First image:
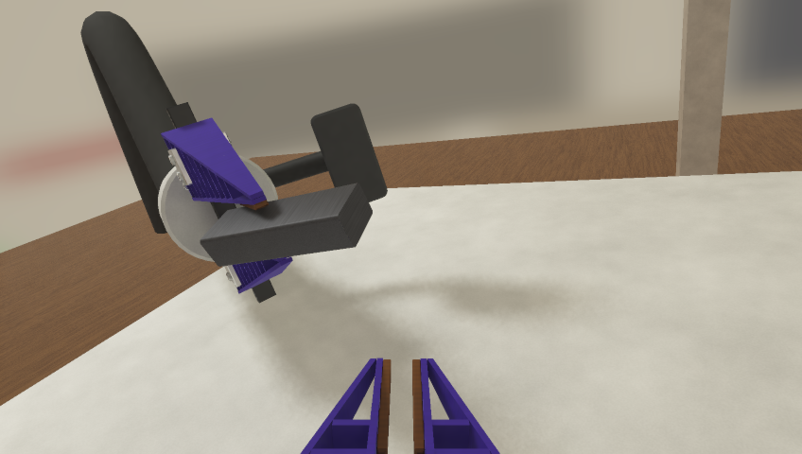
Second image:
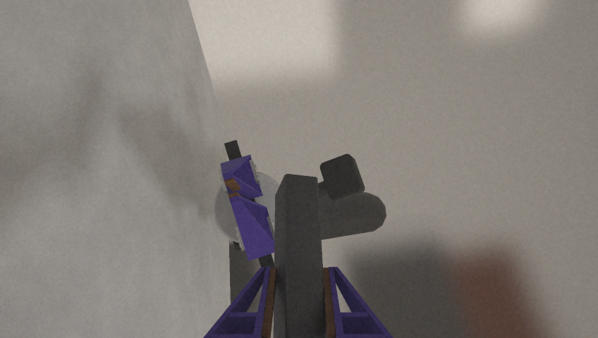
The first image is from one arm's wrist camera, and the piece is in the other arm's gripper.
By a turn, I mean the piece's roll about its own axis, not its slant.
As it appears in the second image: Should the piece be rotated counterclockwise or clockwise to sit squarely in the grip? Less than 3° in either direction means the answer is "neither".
counterclockwise
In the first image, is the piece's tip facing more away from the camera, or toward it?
toward
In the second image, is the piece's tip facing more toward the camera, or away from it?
away
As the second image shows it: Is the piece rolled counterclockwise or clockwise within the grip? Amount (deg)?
clockwise, 15°
